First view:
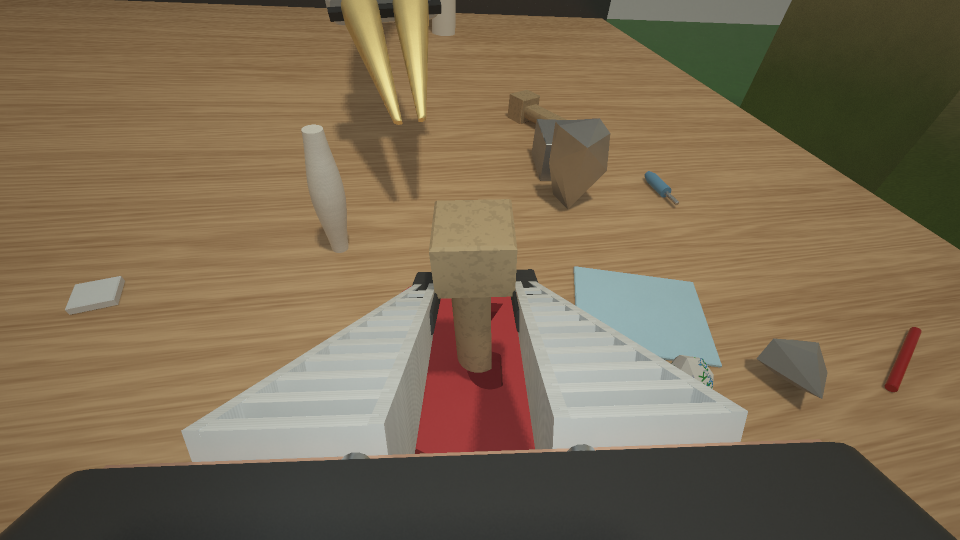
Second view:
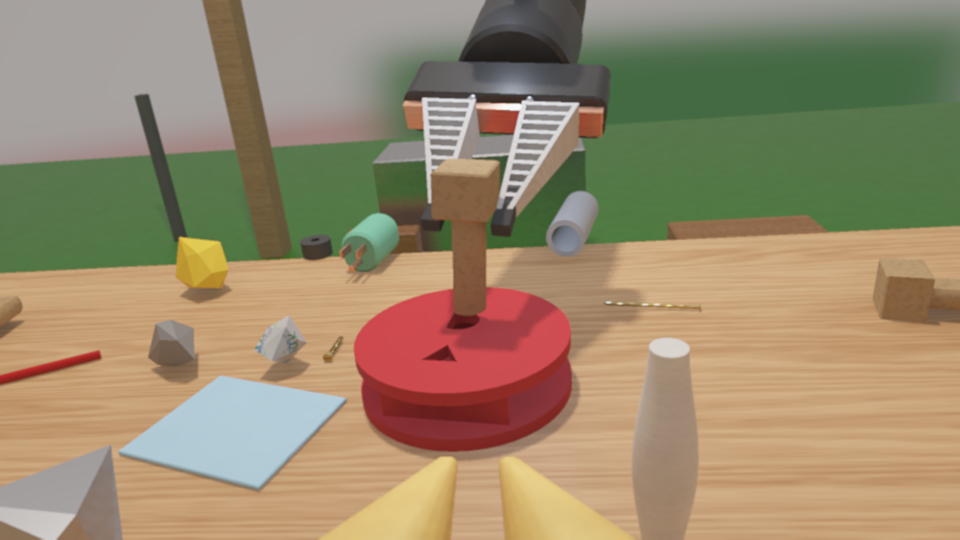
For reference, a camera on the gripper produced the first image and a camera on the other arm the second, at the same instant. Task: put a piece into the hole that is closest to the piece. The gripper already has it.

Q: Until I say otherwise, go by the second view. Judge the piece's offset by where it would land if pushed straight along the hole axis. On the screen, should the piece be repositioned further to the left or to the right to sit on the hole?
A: It should be repositioned further to the left.
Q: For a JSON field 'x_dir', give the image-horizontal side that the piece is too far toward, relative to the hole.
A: right
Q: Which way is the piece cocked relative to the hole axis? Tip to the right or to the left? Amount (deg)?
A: Left, 4°
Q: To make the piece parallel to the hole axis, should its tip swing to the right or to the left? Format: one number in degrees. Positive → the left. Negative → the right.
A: -4
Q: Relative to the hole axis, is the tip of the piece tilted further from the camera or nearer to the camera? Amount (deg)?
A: Further, 1°
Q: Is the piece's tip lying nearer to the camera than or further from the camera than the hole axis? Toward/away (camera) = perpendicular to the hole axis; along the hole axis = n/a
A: Nearer
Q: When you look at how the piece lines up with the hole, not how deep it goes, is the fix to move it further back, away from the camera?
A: Yes
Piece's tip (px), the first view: (478, 353)
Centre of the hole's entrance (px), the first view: (489, 369)
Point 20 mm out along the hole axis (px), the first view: (492, 344)
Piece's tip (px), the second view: (468, 306)
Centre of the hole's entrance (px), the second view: (460, 320)
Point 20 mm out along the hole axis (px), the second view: (457, 286)
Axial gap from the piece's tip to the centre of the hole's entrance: 9 mm
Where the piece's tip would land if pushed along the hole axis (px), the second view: (469, 322)
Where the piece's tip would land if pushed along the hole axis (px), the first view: (477, 365)
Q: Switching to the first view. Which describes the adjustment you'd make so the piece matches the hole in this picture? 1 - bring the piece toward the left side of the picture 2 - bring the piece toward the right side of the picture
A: 2
